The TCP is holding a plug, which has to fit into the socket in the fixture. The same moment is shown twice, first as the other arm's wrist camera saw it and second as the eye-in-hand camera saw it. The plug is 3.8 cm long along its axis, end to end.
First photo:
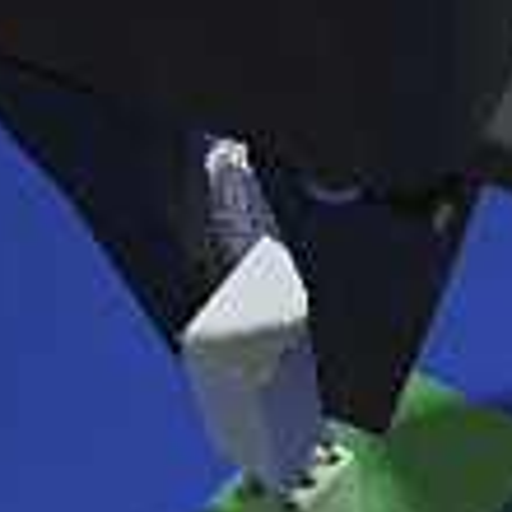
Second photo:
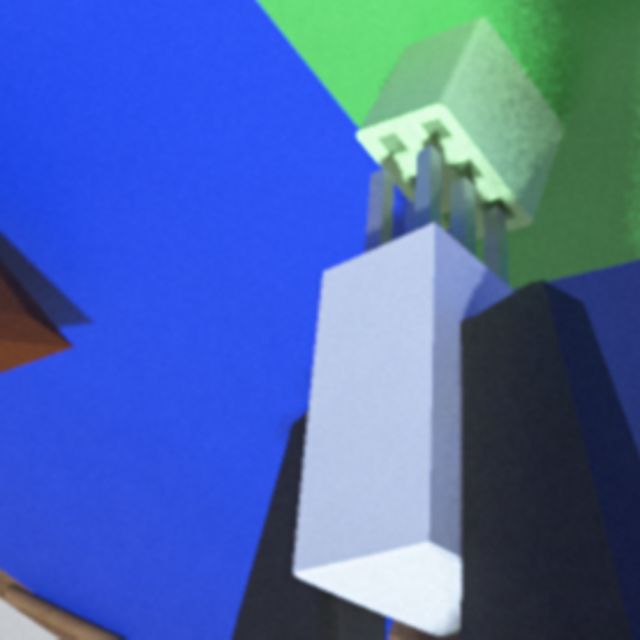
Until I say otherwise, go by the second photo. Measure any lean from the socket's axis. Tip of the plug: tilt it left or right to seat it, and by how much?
Right by 17°

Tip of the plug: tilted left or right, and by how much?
Left by 17°

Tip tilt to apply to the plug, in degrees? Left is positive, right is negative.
-17°

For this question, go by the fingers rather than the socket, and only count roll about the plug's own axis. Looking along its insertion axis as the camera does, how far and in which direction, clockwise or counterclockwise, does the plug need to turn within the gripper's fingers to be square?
It needs to turn 11° counterclockwise in the fingers.

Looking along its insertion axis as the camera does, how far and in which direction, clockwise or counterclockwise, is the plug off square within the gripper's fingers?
It's 11° clockwise off square in the fingers.
